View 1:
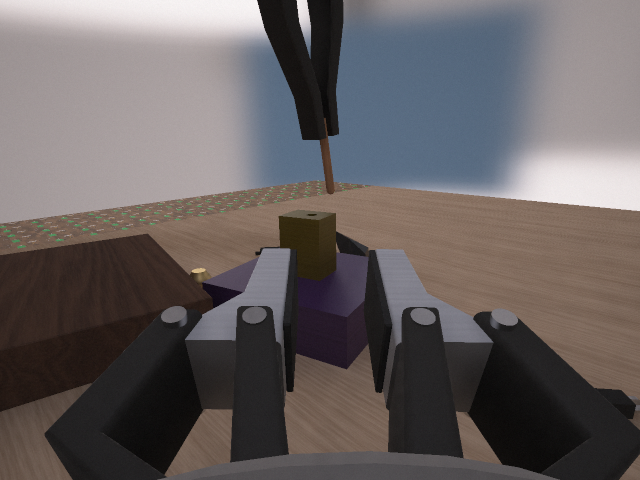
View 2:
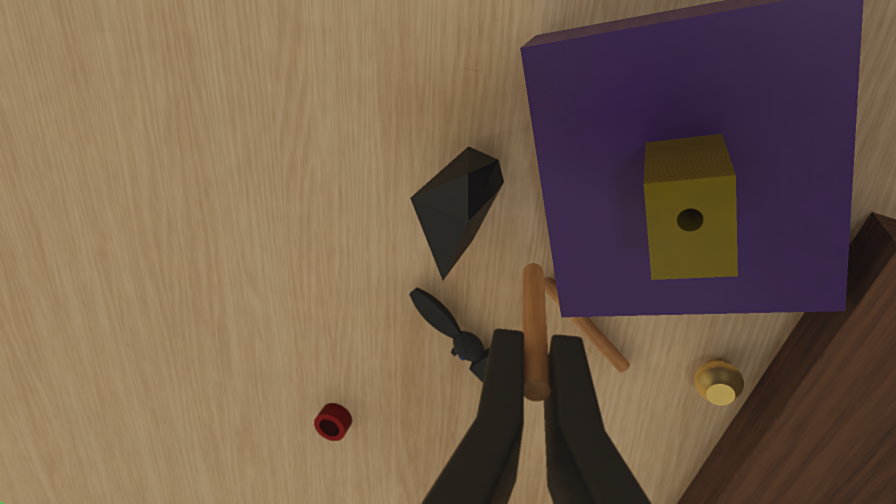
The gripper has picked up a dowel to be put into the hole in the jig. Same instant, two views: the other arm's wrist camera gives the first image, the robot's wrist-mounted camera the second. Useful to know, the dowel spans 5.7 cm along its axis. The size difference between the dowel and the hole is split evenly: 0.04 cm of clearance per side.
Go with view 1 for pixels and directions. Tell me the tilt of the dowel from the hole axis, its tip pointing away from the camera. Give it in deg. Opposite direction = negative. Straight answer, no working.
8

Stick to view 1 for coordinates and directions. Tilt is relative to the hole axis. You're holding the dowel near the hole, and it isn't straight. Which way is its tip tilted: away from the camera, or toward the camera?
away

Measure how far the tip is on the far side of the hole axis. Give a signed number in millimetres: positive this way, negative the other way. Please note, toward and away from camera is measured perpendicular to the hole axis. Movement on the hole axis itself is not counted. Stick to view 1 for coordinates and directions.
44.1

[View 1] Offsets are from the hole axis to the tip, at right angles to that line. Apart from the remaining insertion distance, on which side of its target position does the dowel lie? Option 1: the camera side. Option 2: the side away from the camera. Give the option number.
2

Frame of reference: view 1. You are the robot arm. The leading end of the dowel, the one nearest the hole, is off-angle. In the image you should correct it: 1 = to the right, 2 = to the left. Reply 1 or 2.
2

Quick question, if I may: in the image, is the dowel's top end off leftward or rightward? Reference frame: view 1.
It is off 7° leftward.

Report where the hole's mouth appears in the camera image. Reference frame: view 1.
(311, 214)

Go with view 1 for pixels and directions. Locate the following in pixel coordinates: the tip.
(331, 194)

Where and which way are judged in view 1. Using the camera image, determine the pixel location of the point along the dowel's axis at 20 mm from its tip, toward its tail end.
(327, 168)

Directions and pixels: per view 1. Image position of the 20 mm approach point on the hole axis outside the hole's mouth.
(311, 184)

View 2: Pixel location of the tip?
(533, 268)

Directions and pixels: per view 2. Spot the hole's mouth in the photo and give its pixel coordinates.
(690, 220)

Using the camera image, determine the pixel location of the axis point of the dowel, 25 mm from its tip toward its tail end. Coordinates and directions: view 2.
(534, 313)

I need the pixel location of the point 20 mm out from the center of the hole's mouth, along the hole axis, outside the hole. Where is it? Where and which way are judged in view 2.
(693, 250)

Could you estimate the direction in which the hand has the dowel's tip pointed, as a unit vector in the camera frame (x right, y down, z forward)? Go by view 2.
[0.11, -0.46, 0.88]

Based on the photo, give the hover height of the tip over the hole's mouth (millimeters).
6.9

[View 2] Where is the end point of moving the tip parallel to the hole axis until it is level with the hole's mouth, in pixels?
(536, 258)

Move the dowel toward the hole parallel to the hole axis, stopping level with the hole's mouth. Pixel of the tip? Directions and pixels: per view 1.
(331, 202)
